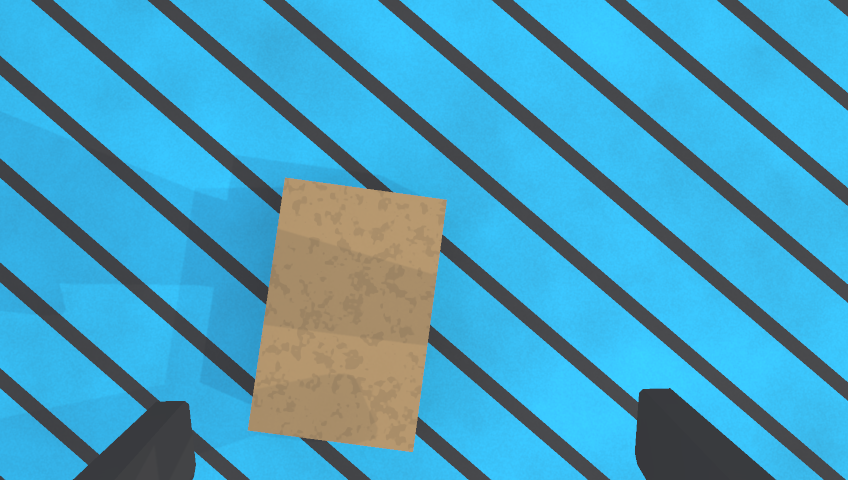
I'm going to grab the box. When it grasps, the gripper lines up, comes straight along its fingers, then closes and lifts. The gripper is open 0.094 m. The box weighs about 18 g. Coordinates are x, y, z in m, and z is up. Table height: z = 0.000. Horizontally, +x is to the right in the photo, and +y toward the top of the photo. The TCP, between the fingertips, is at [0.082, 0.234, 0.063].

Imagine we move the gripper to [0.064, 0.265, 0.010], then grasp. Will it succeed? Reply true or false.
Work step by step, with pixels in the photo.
Open fingertips: [199, 277] and [507, 271]
Their height above the table: 0.010 m
Way in: clear.
The fingers overlap it by 0.014 m from their tips.
Width at the pads: 0.050 m
Once gripped, the pads press on it about 10° from head-on.
Weight: about 18 g
Center of mass: [352, 310]
The pads can hold that.
Answer: true
